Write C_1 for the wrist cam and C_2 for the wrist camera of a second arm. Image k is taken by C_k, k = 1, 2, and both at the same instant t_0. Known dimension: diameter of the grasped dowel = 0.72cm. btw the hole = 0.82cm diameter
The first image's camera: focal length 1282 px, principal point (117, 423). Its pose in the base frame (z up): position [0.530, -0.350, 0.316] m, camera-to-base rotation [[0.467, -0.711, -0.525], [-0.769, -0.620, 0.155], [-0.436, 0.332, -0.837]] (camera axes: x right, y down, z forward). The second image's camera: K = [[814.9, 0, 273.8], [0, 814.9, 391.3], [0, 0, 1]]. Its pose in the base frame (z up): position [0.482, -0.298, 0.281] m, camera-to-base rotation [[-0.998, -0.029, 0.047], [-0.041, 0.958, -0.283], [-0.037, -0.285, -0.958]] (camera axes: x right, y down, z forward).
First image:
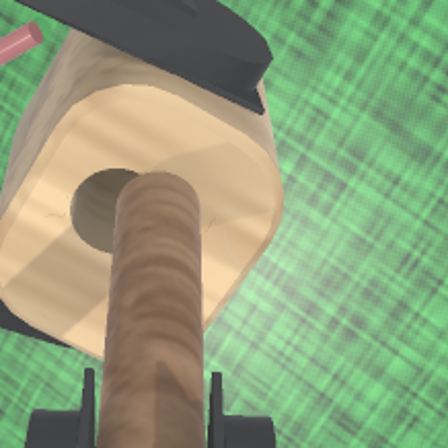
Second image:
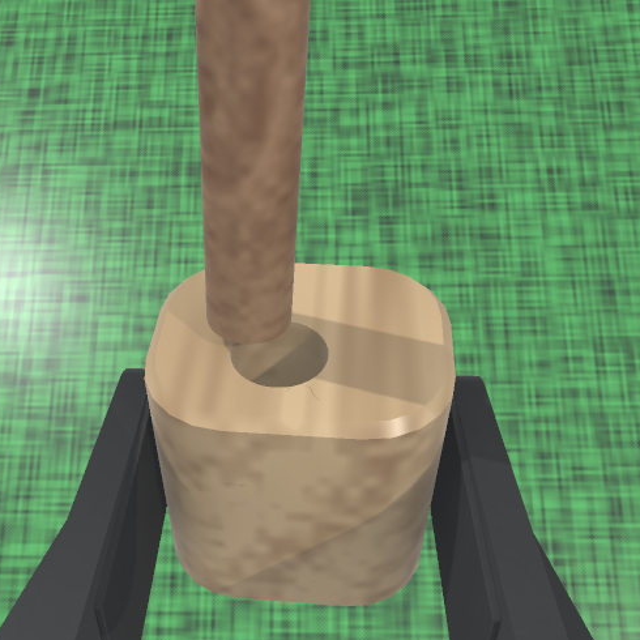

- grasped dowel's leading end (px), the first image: (158, 209)
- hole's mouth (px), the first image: (117, 212)
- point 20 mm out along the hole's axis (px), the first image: (110, 332)
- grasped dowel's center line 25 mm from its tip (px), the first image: (152, 383)
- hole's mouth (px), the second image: (279, 352)
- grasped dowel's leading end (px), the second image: (249, 315)
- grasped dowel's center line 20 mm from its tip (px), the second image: (251, 86)
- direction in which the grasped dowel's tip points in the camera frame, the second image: [-0.03, 0.70, 0.71]
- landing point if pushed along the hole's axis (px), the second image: (249, 331)
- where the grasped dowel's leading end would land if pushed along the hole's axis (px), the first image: (158, 200)

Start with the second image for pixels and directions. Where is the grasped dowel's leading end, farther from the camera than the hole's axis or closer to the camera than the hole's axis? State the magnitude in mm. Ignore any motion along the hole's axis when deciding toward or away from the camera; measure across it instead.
farther, 3 mm

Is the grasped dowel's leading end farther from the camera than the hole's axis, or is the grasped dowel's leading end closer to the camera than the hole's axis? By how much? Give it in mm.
farther, 3 mm

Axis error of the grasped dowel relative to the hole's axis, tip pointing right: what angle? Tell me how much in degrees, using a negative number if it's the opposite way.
-3

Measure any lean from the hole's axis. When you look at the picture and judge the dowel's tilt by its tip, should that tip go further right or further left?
The tip should go further right.

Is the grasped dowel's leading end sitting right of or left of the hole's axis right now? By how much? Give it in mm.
left, 2 mm

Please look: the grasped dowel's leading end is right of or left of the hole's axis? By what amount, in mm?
left, 2 mm
